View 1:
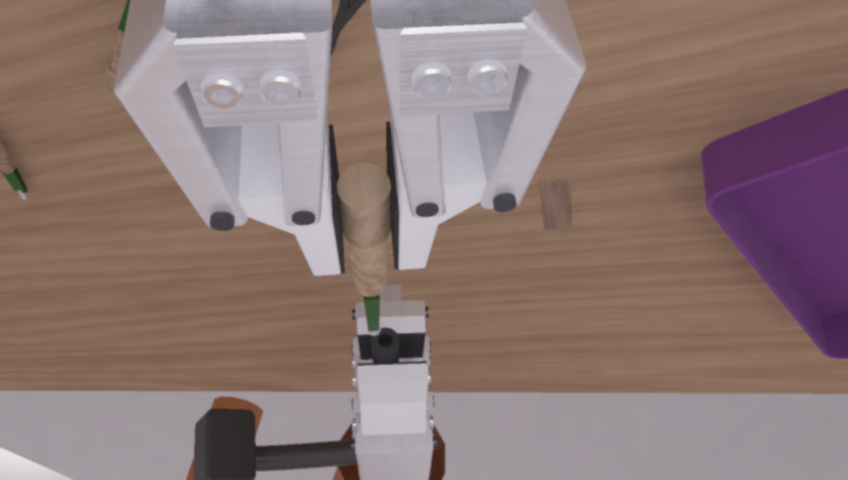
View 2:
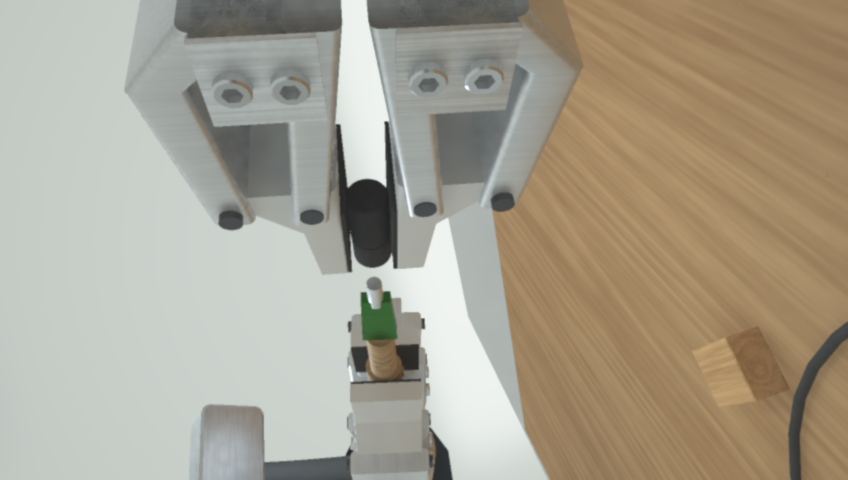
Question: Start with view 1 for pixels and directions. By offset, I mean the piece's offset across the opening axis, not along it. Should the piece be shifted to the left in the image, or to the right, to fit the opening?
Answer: It should be shifted to the right.
